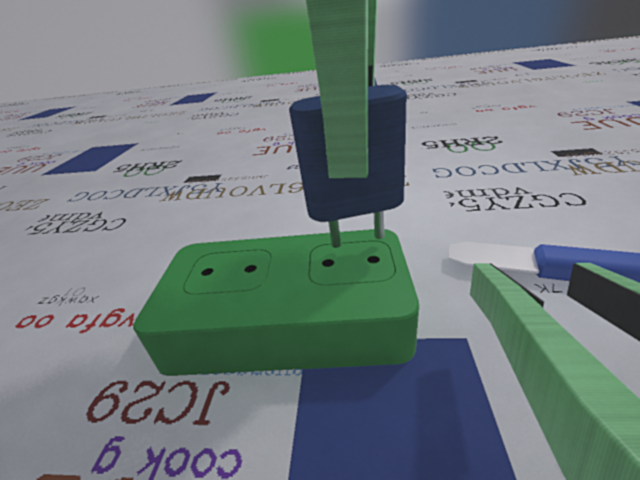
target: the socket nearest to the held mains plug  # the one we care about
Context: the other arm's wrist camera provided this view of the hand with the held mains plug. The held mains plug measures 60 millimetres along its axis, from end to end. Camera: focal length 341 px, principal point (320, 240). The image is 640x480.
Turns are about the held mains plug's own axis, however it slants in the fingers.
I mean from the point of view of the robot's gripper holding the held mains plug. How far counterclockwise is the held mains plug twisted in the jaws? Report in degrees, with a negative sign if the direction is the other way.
+19.4
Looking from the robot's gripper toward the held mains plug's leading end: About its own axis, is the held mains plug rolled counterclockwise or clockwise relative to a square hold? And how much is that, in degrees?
counterclockwise, 19.4°
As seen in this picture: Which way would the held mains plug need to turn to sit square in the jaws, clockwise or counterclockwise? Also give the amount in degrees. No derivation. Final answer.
clockwise, 19.4°
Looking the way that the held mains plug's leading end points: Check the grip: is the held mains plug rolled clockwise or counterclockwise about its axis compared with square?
counterclockwise
